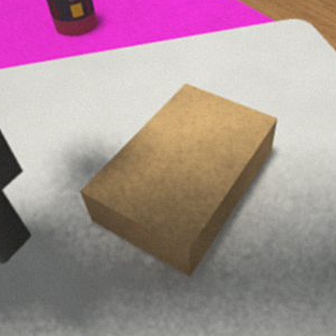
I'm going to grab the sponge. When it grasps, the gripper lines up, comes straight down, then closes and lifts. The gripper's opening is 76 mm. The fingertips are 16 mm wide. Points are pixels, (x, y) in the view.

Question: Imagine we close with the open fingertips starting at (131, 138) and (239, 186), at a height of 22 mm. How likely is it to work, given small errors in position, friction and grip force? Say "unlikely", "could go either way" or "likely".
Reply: could go either way
